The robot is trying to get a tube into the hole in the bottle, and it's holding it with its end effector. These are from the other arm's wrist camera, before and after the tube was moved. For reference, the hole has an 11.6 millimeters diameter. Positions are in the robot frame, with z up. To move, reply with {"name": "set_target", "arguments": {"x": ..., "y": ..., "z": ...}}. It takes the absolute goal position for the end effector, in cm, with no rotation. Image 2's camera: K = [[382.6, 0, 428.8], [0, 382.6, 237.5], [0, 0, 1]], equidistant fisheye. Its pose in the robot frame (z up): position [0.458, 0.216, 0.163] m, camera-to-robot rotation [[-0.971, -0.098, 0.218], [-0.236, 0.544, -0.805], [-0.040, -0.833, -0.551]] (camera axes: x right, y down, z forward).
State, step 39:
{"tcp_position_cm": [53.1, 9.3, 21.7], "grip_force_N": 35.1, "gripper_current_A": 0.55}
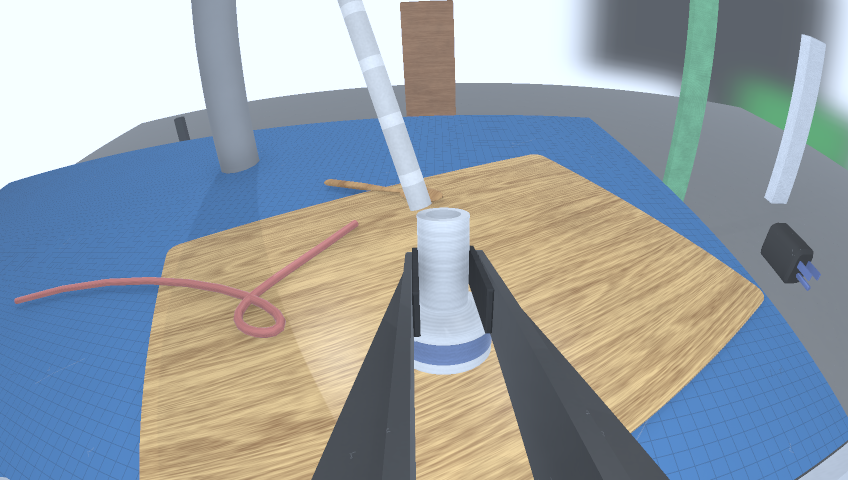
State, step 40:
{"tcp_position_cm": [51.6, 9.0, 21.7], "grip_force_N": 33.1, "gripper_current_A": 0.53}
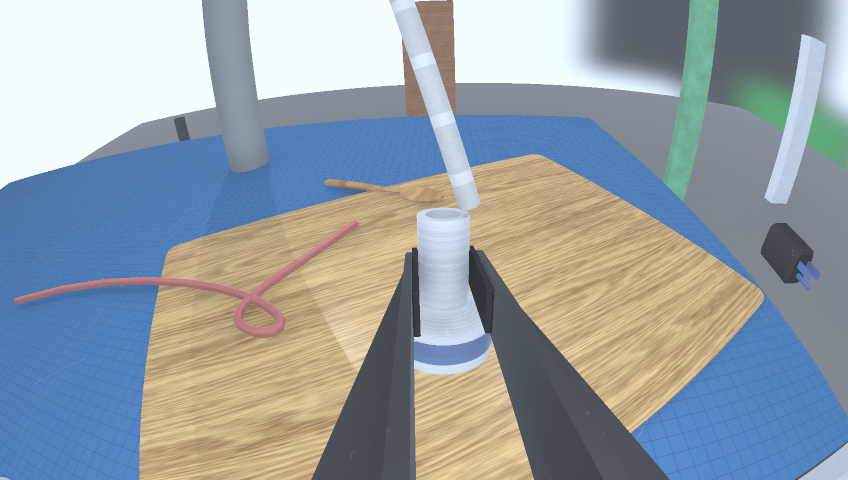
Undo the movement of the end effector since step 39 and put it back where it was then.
{"name": "set_target", "arguments": {"x": 53.1, "y": 9.3, "z": 21.7}}
